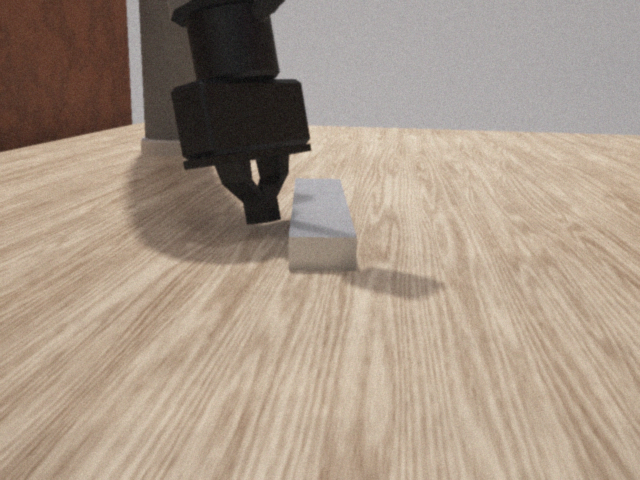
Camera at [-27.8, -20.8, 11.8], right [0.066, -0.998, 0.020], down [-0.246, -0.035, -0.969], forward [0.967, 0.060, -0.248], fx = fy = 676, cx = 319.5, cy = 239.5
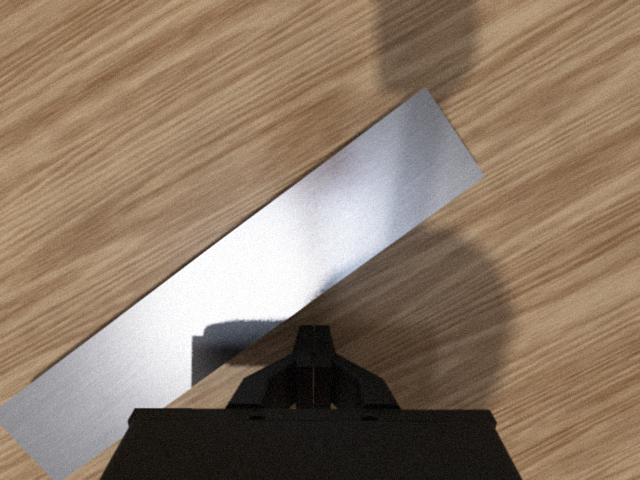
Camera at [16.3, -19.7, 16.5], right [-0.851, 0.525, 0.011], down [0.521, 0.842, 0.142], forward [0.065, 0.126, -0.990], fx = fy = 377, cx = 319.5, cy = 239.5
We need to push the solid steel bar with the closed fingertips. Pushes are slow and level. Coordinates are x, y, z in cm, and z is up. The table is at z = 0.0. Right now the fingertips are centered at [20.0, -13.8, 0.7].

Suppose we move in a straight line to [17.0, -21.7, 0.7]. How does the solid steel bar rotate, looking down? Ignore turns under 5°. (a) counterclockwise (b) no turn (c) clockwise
a
